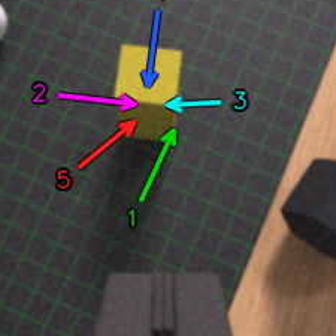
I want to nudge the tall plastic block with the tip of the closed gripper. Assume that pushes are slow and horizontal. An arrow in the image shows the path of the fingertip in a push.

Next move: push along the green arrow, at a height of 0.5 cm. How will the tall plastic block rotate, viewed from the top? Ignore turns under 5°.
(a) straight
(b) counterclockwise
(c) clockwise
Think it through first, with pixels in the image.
The push goes from [141, 199] to [173, 130].
In the image, it goes mostly up.
The center of mass is at [149, 98]. Projected to the push's height, it's at [151, 114].
The push's line passes right of the center of mass.
Pushing up, right of the center of mass, turns it counterclockwise.
Answer: b
